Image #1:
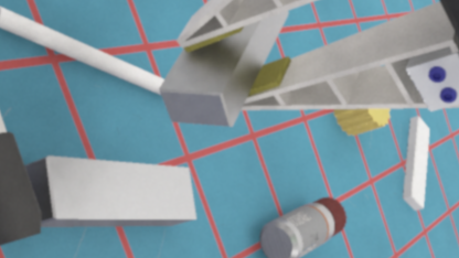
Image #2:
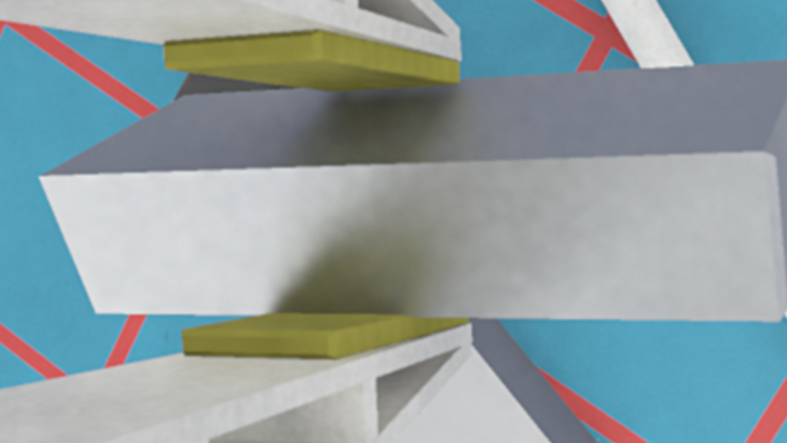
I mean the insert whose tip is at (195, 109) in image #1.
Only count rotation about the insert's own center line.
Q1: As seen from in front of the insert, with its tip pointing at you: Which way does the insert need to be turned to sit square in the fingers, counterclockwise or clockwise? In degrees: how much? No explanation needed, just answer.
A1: 23.4° counterclockwise

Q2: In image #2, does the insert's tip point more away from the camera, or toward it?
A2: away
